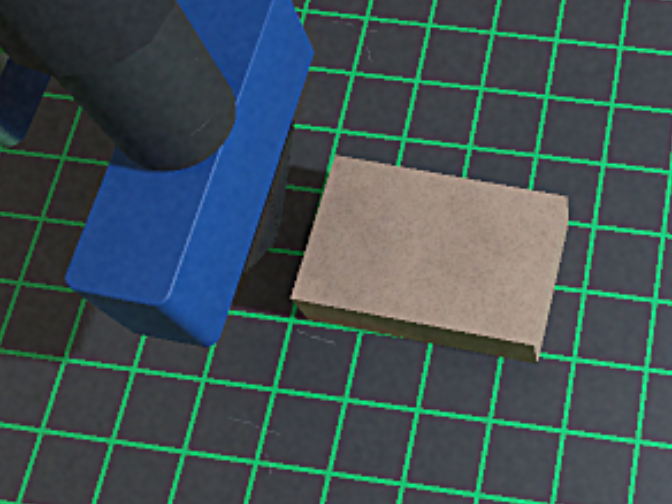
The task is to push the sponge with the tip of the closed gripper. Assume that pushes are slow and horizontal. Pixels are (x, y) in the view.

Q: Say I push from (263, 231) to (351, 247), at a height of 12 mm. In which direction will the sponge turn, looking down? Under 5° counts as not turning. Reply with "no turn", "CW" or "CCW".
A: no turn

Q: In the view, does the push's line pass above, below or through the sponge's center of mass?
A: Through it

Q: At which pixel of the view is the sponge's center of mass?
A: (435, 258)

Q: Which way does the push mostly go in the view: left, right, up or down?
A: right
